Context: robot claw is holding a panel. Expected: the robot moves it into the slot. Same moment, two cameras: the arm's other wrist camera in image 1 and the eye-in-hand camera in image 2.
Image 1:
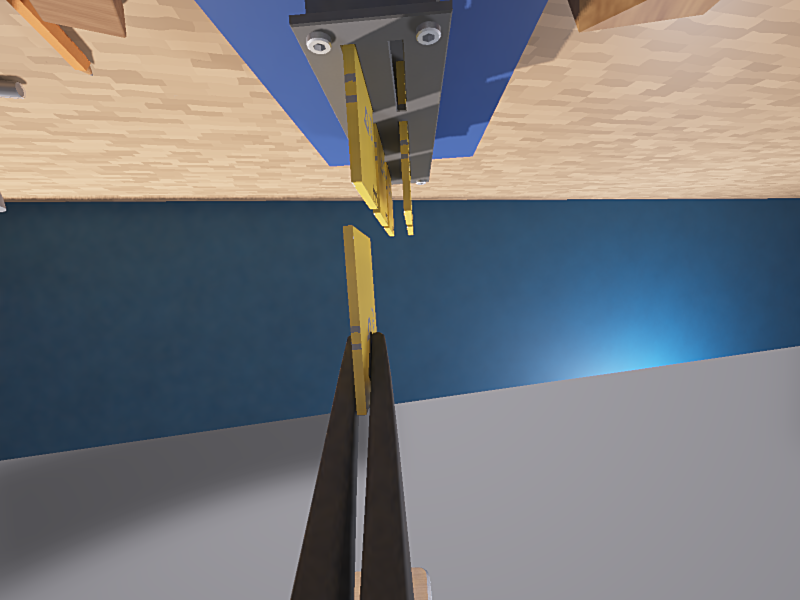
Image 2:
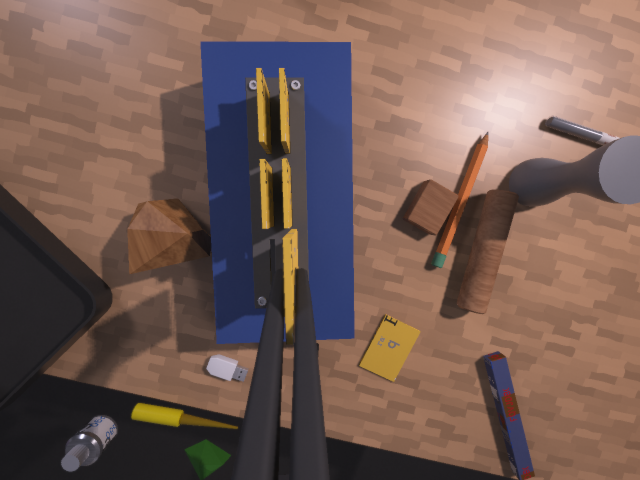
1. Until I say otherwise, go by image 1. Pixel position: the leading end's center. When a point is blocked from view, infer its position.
(358, 233)
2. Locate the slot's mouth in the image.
(399, 82)
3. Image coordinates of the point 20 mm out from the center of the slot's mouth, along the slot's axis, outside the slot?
(402, 148)
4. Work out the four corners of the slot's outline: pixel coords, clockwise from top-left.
(389, 41), (402, 40), (406, 110), (397, 111)
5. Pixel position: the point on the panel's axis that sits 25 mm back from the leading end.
(363, 304)
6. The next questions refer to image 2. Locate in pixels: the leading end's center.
(295, 264)
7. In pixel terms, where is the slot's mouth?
(273, 268)
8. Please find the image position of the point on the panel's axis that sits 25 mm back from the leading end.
(293, 274)
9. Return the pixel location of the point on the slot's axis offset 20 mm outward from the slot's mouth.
(269, 273)
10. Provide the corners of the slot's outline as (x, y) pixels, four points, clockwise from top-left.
(269, 239), (274, 239), (276, 295), (271, 296)
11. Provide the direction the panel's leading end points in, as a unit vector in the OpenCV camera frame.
[-0.03, -0.09, 1.00]
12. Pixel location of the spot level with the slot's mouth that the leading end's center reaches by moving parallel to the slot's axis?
(297, 253)
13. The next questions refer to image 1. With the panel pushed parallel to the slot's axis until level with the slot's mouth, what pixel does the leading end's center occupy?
(350, 101)
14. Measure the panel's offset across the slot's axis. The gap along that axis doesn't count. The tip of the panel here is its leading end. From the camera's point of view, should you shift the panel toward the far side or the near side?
The near side
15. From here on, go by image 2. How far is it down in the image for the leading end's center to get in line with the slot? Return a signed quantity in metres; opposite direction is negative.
+0.0098
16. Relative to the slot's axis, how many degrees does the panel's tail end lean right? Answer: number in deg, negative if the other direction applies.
-0.6
